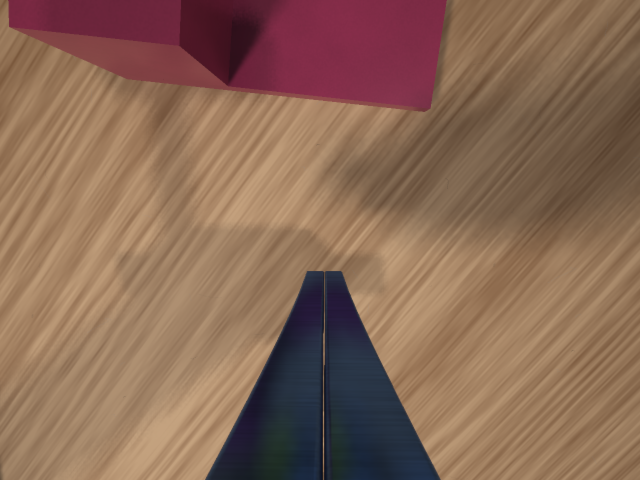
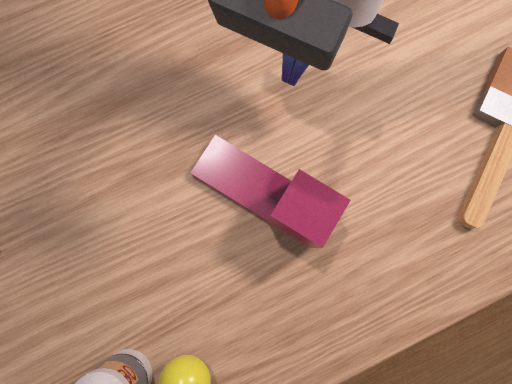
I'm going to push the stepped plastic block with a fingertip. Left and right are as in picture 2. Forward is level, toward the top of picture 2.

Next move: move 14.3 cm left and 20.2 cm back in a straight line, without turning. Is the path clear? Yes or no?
Yes
